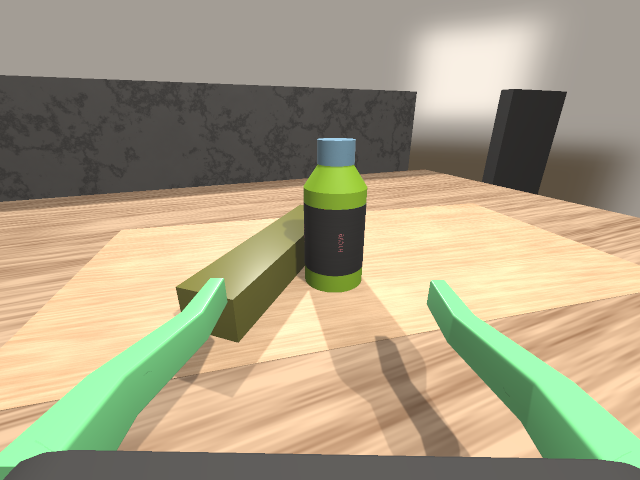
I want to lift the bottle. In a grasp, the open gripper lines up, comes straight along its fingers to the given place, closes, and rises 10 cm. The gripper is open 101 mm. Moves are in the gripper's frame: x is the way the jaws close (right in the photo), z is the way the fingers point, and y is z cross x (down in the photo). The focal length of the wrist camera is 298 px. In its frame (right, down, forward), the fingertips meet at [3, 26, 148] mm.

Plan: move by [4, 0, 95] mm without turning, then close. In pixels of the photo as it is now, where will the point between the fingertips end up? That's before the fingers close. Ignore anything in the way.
[331, 226]

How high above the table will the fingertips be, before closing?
49 mm

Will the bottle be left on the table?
No.

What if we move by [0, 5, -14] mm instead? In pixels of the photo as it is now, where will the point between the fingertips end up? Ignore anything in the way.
[326, 318]

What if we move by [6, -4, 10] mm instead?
[337, 273]
